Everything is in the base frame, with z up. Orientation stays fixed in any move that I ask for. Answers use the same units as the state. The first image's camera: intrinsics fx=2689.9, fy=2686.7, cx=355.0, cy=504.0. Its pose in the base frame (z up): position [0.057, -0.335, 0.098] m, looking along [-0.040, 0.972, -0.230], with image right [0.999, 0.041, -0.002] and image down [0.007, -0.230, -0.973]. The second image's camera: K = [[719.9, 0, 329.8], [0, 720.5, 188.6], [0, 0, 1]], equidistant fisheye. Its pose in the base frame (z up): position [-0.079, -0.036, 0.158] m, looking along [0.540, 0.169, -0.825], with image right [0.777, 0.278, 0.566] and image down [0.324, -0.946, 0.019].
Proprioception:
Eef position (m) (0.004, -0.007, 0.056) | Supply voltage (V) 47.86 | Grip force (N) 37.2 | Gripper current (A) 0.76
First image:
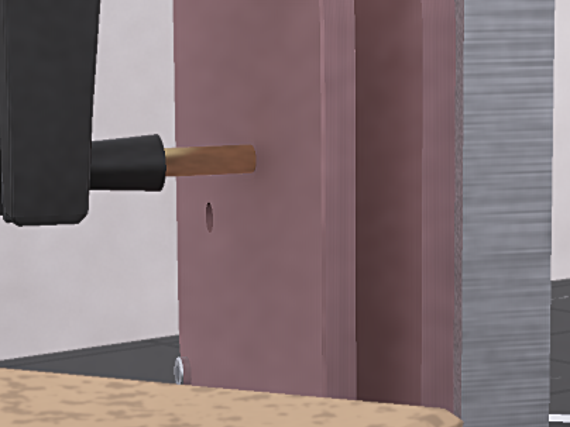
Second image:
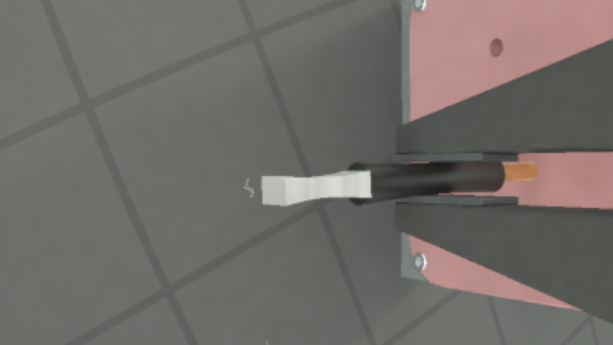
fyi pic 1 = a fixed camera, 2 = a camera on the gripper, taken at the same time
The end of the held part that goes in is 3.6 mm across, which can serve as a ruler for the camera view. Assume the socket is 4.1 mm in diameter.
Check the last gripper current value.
0.76 A

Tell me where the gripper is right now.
(0.004, -0.007, 0.056)
